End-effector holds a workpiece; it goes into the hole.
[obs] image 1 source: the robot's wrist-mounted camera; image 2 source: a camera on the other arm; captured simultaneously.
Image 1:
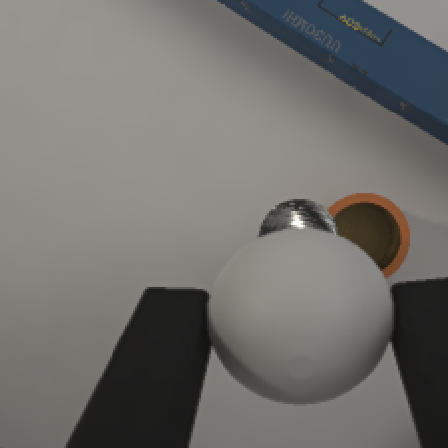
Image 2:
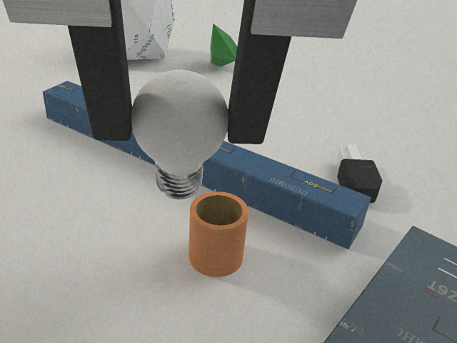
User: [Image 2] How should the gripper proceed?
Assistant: Tilt the workpiece's back end 22° to the far side, pivoting on its leading end. Shift the workpiece 15.4 mm right and 1.7 mm to the near side. Then slide it straight in.

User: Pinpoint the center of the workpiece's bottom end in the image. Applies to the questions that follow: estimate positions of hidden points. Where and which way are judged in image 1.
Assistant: x=298, y=233

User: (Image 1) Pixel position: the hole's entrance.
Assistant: x=364, y=238

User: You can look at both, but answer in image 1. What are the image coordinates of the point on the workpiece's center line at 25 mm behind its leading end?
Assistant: x=299, y=286

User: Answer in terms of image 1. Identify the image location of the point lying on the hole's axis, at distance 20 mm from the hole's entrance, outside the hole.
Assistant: x=374, y=241

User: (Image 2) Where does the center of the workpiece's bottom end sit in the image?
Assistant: x=179, y=180

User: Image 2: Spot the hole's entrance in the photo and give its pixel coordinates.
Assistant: x=219, y=209

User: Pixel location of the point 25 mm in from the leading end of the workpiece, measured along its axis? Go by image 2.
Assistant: x=179, y=140

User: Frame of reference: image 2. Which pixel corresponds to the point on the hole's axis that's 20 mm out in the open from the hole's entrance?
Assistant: x=222, y=166

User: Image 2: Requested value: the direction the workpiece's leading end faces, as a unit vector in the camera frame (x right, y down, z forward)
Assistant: [-0.10, 0.54, 0.84]

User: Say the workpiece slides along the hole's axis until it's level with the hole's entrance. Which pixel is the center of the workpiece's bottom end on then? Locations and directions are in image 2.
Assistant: x=178, y=205

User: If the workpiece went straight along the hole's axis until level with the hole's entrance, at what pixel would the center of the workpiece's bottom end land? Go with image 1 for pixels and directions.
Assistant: x=298, y=231

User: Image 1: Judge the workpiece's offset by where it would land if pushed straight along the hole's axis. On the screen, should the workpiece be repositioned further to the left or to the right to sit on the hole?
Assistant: It should be repositioned further to the right.

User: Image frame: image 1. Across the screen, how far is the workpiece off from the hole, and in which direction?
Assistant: 15.4 mm to the left
